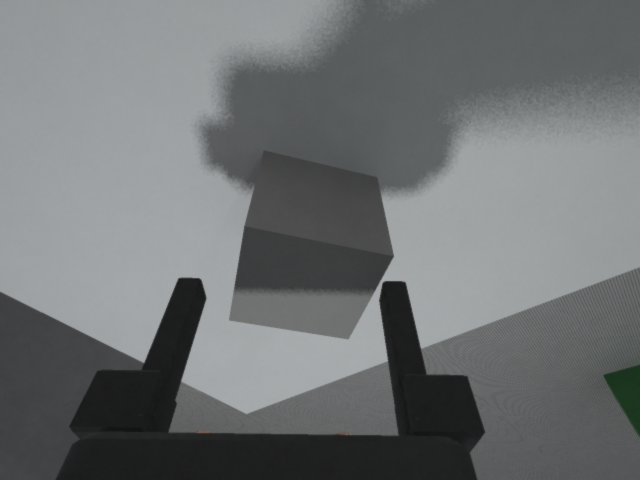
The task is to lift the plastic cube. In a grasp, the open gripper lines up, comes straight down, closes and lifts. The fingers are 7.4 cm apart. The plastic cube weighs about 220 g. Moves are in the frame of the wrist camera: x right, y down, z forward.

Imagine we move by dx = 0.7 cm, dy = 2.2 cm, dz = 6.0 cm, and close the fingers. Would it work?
No
